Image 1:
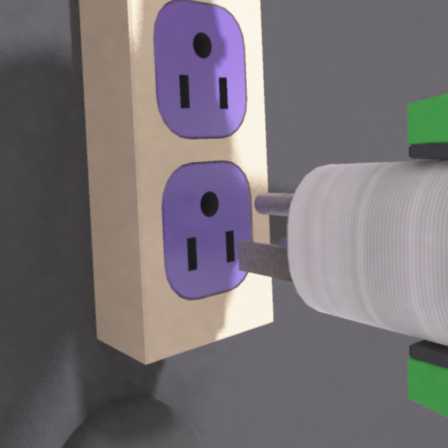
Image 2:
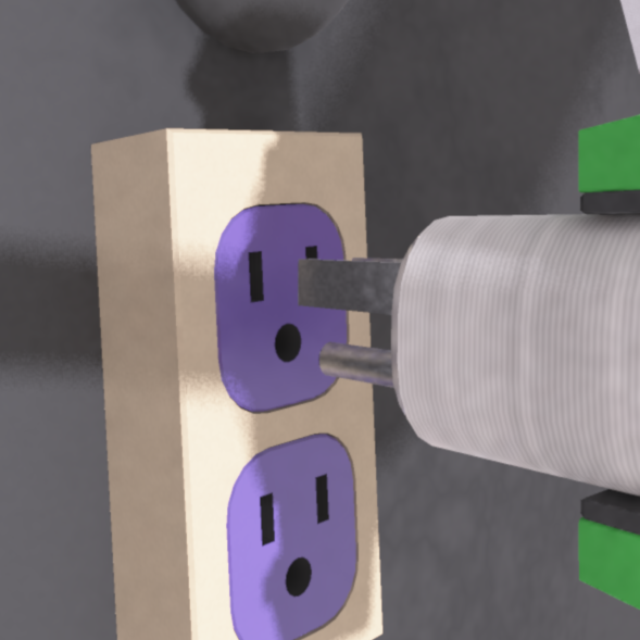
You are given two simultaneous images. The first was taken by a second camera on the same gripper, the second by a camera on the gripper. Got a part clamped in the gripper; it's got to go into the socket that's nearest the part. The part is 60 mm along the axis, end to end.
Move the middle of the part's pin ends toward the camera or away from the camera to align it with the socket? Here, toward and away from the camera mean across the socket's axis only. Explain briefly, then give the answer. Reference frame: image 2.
Image 2: tip at (326, 316), socket at (286, 305)
Image 1: tip at (260, 229), socket at (210, 228)
Let g be the gap along the axis, d the offset away from image 2's camera, and s the offset downward in image 2
s ≈ 1.0 mm
In image 2 it looks 5.6 mm out along the axis: 0.75 g + 0.66 d = 5.6
In image 1 it looks 10.6 mm out along the axis: 0.73 g - 0.68 d - 0.02 s = 10.6
Solving: g = 10.9 mm, d = -3.9 mm
So: Away
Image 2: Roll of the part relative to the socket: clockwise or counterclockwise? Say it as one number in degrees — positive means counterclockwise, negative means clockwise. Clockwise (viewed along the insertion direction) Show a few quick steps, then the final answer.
Across its tip, its midline runs from (326, 374) to (327, 258)
Matched to the socket, that would run from (328, 374) to (325, 258)
So it's rolled about 4° clockwise
So: -4
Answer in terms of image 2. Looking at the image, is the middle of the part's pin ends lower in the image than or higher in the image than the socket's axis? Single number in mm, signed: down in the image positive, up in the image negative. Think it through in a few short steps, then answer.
Tip at (326, 316), socket at (286, 305)
Gap along the axis ≈ 10.9 mm
Pushed straight in, it lands at (268, 310)
Its miss has a component of 6.7 px down in the image
Scale that way ≈ 6.44 px/mm
Offset = 6.7 / 6.44 = 1.0 mm
So: 1.0
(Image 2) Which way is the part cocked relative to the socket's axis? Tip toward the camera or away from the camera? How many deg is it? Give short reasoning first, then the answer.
If it were straight, the part would be seen about 52° from end-on
It's seen about 56° from end-on
Its tail end leans 56 - 52 = 4° away from the camera, so its tip points toward the camera
So: Toward, 4°
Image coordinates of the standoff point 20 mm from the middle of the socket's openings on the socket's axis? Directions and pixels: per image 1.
(285, 238)
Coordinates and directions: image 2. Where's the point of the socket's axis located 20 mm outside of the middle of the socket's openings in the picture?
(403, 316)
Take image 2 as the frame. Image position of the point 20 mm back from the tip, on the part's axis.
(474, 332)
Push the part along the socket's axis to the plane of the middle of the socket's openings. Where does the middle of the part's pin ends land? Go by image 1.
(222, 225)
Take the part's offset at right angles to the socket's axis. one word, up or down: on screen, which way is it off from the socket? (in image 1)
up
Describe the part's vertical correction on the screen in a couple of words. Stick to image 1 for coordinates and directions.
Move it down
